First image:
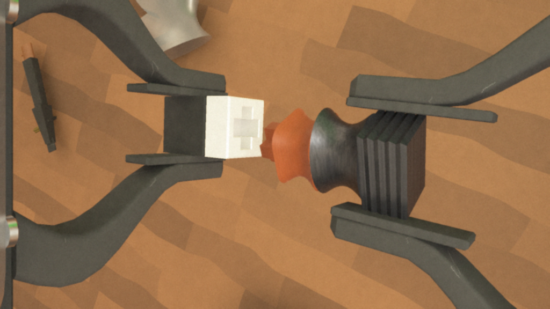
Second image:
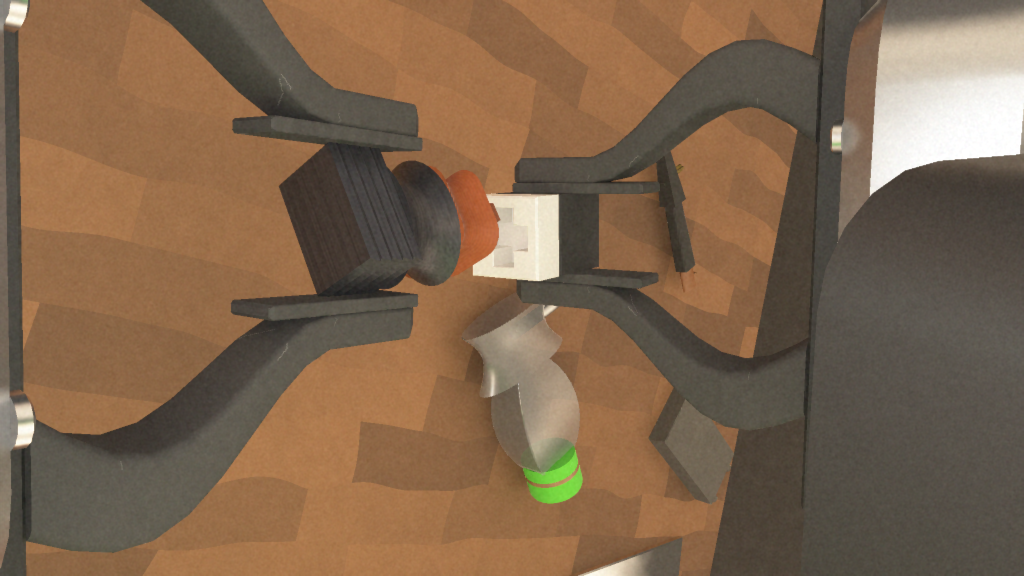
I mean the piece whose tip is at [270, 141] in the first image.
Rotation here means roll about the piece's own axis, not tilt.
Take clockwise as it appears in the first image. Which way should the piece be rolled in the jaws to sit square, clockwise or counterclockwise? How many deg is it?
Clockwise, 29.8°
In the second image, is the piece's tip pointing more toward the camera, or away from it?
Away
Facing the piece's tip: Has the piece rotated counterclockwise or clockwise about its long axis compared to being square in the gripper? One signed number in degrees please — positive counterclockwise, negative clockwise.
-29.8
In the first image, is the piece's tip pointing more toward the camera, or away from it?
Away
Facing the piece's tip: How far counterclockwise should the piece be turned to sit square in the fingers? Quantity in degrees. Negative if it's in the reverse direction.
29.8
